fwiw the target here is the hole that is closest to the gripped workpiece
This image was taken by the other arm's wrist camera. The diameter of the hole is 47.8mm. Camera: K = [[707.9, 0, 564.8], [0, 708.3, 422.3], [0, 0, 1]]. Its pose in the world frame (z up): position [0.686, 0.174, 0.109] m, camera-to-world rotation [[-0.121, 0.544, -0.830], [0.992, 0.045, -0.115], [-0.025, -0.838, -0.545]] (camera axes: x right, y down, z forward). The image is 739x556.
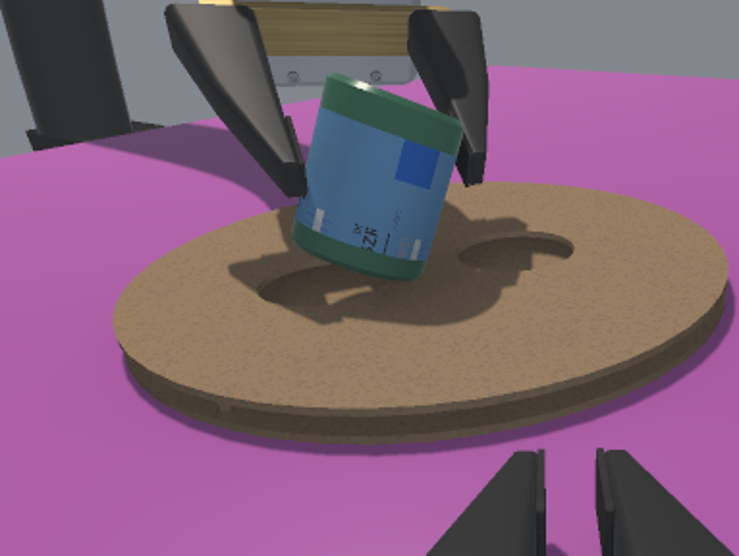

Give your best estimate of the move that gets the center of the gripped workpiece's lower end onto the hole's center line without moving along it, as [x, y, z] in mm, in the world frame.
[-2.7, -15.6, 0.0]
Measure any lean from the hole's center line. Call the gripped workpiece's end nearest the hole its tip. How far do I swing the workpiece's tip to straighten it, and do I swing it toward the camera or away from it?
6°, away from the camera
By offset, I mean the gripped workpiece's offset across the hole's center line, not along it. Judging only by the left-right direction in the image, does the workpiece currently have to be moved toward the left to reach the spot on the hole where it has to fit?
Yes
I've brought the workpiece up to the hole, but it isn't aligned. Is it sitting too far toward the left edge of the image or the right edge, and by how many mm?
The right edge, 13 mm
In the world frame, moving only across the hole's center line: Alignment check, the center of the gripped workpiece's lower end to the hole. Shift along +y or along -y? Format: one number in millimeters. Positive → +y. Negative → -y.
-16
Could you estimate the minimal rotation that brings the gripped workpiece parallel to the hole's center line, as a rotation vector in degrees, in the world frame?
[19, 16, 0]
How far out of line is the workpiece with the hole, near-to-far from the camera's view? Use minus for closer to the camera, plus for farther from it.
-9 mm
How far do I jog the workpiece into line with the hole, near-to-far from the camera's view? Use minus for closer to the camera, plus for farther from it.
+9 mm
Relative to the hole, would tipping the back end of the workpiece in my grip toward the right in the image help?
No
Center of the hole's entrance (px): (324, 280)
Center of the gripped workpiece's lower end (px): (357, 259)
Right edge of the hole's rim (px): (389, 271)
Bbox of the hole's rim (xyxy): [257, 257, 389, 306]
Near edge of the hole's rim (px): (328, 304)
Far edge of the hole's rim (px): (321, 259)
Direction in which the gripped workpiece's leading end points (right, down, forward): [-0.34, 0.89, 0.31]
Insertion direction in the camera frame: [0.03, 0.84, 0.55]
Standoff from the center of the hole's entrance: 9 mm
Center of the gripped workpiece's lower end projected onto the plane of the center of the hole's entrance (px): (362, 283)
